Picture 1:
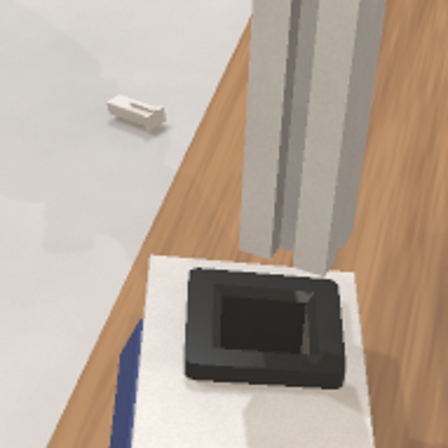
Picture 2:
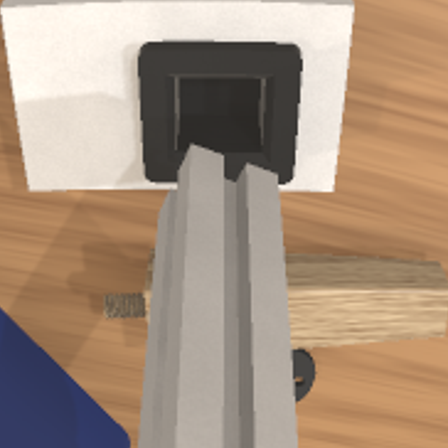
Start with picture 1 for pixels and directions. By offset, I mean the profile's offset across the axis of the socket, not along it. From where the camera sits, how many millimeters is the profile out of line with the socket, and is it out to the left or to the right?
5.6 mm, to the right

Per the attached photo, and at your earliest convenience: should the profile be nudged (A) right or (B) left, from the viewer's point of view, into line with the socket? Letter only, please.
B

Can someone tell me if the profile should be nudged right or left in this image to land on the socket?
It should be nudged left.

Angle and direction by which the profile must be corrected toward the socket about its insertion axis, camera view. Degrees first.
22° counterclockwise

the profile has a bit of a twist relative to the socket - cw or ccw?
cw

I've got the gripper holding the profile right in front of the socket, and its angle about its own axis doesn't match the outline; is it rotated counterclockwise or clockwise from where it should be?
It's rotated 22° clockwise from where it should be.
